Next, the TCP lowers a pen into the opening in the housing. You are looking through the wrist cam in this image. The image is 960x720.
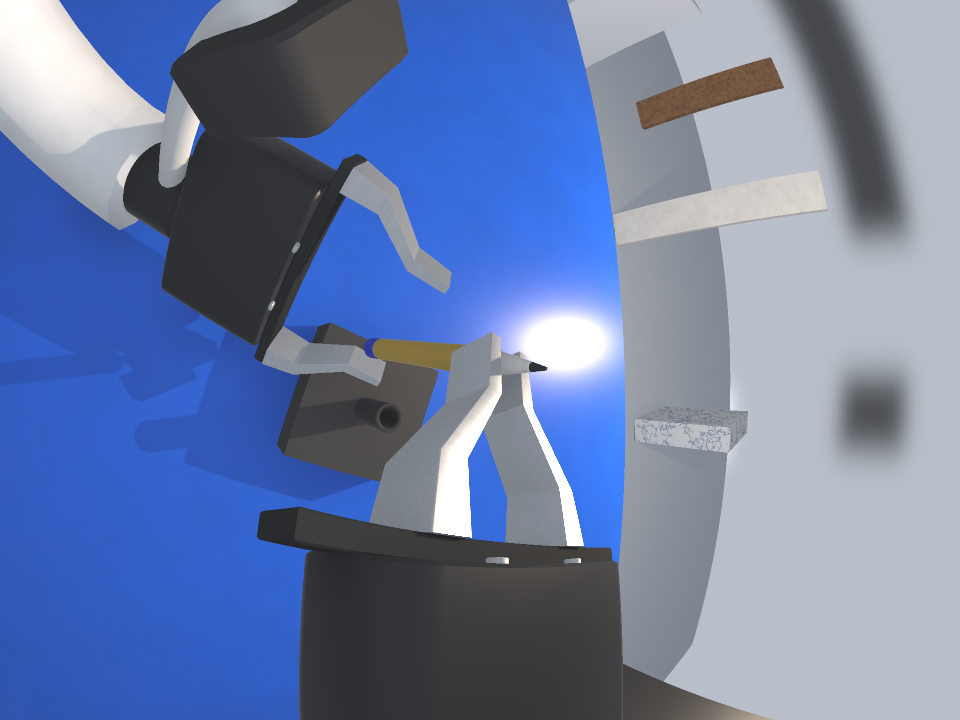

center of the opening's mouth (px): (389, 417)
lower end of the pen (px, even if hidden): (372, 347)
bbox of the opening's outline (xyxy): [380, 407, 398, 427]
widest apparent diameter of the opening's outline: 20 px
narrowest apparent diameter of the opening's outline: 18 px
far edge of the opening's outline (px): (398, 418)
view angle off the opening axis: 25.9°
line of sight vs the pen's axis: 25.6°
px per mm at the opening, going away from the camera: 1.6
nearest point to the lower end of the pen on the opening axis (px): (391, 418)
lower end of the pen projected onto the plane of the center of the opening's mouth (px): (370, 348)
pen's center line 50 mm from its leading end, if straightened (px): (417, 344)
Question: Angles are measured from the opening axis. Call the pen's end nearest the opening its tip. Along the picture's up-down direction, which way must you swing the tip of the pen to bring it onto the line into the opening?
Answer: Downward
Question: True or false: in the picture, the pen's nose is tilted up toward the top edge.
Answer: True
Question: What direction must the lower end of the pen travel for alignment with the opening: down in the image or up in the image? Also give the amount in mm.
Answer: down, 36 mm
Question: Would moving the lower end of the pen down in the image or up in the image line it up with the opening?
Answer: down
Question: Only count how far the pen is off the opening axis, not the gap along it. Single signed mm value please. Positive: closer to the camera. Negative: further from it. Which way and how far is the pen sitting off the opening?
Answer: 16
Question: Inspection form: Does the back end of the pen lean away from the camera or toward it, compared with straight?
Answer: The back end leans 4.1° away from the camera.
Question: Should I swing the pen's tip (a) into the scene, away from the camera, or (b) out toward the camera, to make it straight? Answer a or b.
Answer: a
